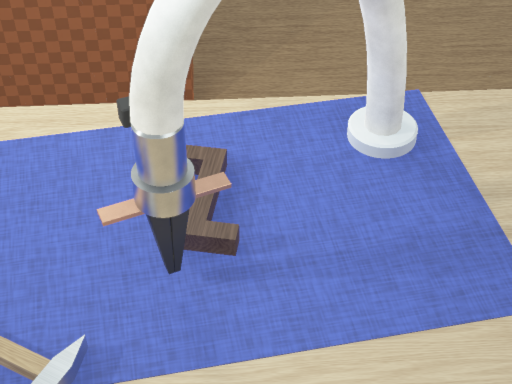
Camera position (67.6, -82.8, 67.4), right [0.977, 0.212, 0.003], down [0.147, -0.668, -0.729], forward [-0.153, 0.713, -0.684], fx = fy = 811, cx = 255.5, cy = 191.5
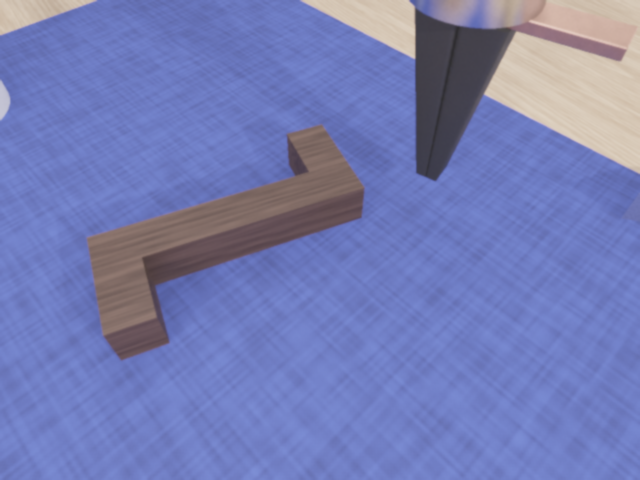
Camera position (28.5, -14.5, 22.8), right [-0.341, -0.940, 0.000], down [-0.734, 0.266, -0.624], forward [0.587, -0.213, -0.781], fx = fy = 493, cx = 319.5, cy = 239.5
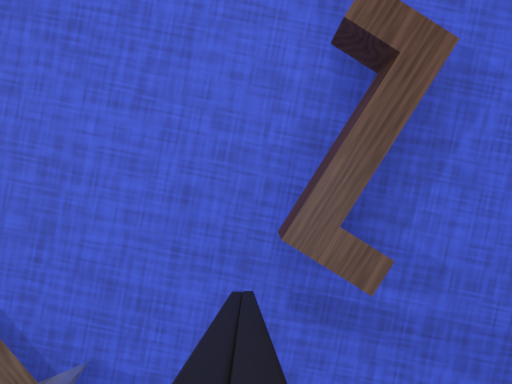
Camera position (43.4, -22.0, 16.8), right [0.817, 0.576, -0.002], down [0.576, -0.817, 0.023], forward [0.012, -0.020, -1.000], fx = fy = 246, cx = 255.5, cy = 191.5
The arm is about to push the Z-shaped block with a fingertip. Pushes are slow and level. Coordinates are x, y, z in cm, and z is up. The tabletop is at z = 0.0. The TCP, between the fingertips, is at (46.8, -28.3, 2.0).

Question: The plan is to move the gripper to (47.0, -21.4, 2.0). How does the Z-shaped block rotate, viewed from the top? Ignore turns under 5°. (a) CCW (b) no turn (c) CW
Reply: b

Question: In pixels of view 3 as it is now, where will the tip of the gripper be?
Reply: (311, 214)

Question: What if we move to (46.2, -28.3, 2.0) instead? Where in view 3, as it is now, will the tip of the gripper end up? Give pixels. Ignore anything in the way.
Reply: (234, 297)

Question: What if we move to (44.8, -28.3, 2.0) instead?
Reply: (215, 284)
